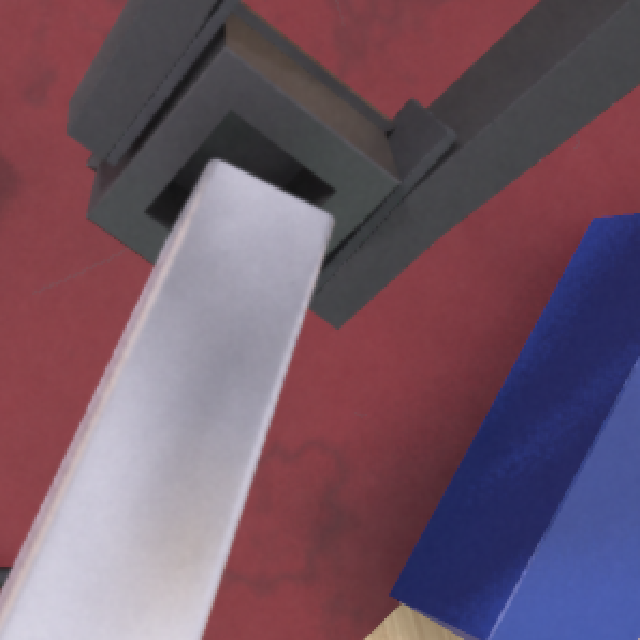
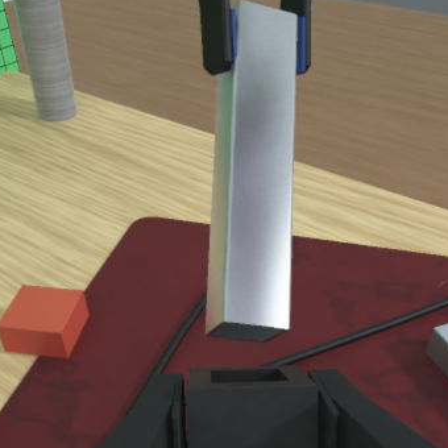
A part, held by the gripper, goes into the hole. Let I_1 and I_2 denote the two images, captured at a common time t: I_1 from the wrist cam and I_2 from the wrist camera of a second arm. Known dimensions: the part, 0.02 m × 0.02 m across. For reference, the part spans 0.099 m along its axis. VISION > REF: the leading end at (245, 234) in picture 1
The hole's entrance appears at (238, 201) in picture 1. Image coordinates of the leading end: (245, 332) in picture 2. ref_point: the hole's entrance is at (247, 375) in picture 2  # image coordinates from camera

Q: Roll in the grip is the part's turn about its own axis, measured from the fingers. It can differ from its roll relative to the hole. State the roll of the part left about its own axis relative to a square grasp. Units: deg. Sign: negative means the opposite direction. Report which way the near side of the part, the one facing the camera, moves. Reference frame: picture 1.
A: -16

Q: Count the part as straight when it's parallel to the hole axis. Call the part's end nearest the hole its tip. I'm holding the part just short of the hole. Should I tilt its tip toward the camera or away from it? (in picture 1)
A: Away from the camera.

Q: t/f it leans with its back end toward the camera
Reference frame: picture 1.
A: false

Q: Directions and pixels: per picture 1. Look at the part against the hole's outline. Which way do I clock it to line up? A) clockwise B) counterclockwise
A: A

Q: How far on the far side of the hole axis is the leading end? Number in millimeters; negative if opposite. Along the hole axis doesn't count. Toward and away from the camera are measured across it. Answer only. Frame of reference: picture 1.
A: 0

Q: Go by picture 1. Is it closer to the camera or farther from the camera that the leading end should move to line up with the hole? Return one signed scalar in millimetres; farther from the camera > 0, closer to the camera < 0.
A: 0

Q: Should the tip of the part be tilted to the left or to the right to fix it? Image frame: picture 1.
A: The tip should be tilted to the left.

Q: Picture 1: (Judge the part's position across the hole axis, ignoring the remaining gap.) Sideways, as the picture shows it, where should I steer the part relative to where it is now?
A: Further left

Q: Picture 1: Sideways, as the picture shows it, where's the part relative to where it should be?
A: Too far right
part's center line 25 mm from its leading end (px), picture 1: (200, 348)
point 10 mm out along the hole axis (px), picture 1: (239, 229)
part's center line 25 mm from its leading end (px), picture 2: (248, 250)
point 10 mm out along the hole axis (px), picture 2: (246, 341)
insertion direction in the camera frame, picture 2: [0.02, 0.99, 0.16]
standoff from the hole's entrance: 13 mm
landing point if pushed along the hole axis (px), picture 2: (246, 375)
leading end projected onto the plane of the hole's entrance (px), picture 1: (243, 198)
